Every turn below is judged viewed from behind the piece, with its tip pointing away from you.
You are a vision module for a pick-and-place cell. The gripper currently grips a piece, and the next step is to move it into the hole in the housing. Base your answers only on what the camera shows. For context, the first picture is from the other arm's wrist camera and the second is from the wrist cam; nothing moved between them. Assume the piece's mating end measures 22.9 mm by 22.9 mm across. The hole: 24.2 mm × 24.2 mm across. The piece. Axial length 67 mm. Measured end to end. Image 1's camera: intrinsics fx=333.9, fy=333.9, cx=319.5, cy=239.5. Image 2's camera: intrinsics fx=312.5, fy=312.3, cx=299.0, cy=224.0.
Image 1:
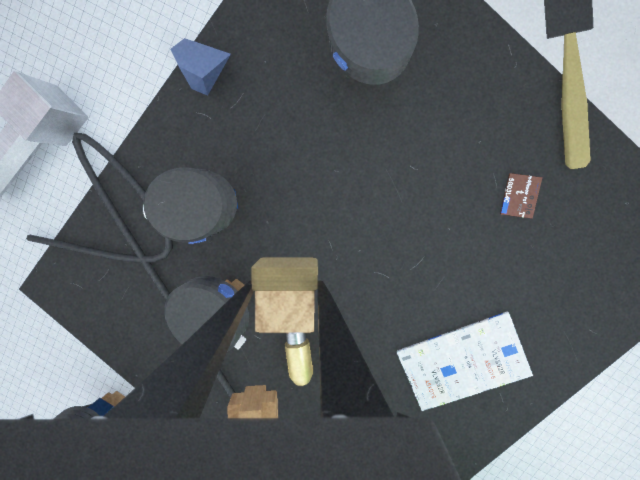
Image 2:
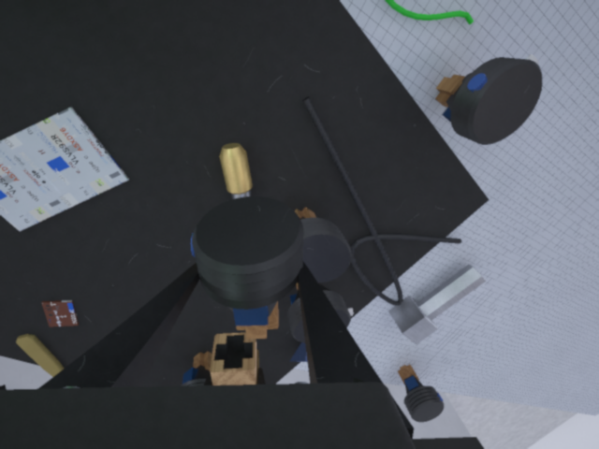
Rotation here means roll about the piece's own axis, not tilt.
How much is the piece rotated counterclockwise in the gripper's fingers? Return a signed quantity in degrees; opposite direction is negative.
0
